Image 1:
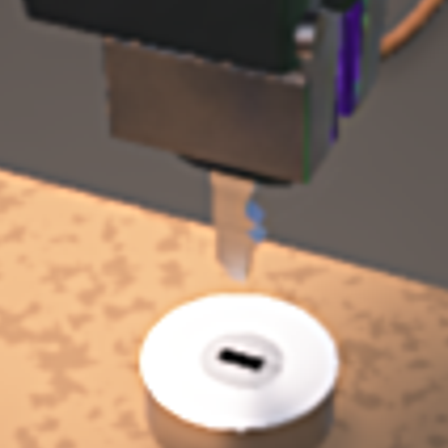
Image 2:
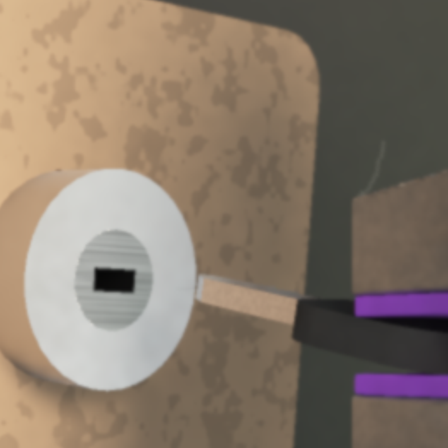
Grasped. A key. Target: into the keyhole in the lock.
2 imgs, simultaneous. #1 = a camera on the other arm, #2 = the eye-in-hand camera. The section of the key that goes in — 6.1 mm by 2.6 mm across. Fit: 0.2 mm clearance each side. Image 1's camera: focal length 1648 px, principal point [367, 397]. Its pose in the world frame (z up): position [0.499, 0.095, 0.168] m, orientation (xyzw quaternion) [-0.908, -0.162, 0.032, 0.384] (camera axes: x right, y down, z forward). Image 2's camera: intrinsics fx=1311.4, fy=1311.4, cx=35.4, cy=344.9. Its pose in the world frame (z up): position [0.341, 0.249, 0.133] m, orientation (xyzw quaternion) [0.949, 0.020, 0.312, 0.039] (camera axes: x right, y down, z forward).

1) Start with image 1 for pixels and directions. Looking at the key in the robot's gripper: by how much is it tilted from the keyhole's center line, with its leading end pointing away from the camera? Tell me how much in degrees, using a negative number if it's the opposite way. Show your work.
Leading end at [241, 274]
10 mm back along its center line: [240, 220]
If it were straight, that would be at [242, 214]
The difference has a component of 5.3 px towards the camera
At about 4.96 px/mm, that's 5.3 / 4.96 = 1.1 mm
Its rear end leans asin(1.1 / 10) = 6° that way, so its leading end points away from the camera
Answer: +6
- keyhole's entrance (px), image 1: [241, 359]
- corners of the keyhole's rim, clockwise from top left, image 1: [223, 347], [266, 359], [259, 372], [215, 360]
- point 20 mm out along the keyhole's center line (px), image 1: [242, 247]
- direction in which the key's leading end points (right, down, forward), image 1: [-0.04, 0.63, 0.78]
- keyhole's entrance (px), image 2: [114, 280]
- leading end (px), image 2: [203, 286]
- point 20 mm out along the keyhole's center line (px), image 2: [234, 289]
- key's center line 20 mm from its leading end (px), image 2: [345, 319]
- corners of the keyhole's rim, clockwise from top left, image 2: [94, 266], [135, 269], [134, 293], [92, 291]
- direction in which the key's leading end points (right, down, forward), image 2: [-0.59, -0.20, 0.78]
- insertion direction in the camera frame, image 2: [-0.59, -0.09, 0.80]
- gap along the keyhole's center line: 15.3 mm
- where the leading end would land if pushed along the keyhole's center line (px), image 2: [113, 279]
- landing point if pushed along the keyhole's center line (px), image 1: [240, 359]
